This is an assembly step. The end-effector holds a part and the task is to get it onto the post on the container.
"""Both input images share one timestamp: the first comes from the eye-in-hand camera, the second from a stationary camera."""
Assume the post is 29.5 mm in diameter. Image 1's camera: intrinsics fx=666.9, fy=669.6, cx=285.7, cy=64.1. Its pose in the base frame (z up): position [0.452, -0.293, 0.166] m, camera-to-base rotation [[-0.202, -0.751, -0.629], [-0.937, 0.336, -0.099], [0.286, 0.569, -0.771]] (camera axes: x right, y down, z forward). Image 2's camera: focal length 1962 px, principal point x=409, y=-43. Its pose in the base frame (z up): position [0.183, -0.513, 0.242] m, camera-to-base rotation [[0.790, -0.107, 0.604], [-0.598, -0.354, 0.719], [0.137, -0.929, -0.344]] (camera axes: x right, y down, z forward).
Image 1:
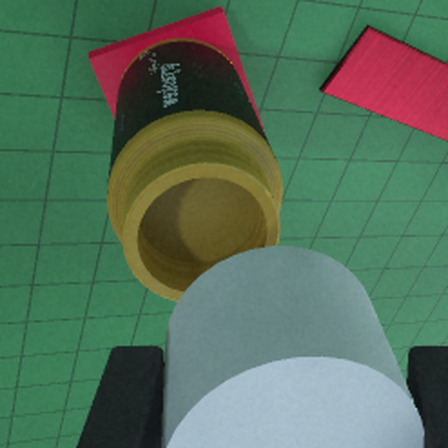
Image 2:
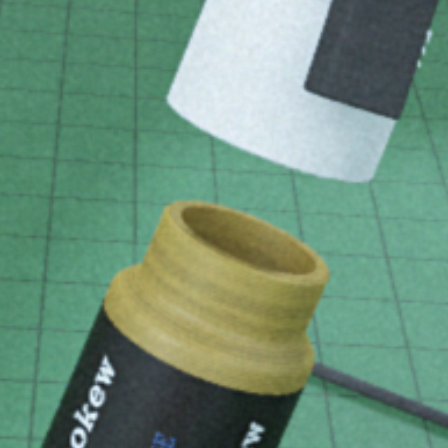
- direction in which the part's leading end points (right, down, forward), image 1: [-0.15, -0.28, 0.95]
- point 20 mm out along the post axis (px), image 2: x=295, y=131
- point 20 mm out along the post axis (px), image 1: x=214, y=303
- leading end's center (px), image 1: x=272, y=338
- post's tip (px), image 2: x=248, y=239
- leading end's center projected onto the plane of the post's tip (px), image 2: x=221, y=250
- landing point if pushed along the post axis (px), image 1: x=253, y=268

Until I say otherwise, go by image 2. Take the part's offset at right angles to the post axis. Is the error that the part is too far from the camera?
No

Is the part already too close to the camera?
Yes
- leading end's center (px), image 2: x=269, y=138

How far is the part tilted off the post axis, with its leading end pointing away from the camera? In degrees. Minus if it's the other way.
-3

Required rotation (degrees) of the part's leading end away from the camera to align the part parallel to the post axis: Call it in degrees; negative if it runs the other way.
3
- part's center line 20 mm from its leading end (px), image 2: x=317, y=22
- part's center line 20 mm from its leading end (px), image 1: x=290, y=437
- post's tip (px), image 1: x=203, y=236

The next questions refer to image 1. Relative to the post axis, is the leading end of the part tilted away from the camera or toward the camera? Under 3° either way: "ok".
ok

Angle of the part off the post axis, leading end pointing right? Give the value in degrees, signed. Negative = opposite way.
3

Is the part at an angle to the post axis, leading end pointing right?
yes
